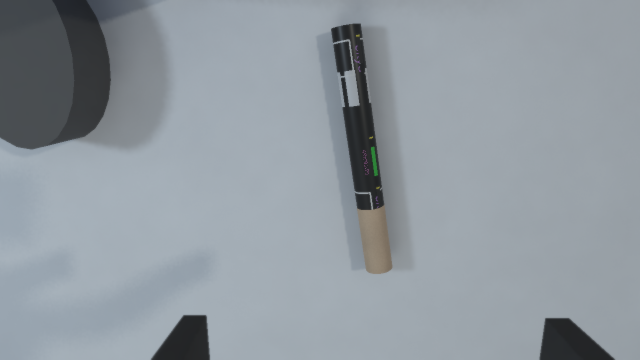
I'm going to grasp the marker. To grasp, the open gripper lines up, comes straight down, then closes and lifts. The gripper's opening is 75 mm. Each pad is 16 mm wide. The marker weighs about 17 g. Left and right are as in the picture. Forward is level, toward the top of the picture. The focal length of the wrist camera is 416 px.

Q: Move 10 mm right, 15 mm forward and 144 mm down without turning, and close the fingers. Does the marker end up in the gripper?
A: No.

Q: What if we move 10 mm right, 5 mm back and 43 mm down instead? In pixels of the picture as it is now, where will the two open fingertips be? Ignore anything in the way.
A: [275, 277] and [503, 278]

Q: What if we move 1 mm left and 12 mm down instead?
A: [219, 315] and [513, 318]

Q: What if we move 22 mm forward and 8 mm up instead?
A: [190, 271] and [575, 273]

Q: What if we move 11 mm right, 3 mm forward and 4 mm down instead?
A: [257, 325] and [578, 327]

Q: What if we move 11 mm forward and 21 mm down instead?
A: [228, 262] and [506, 264]
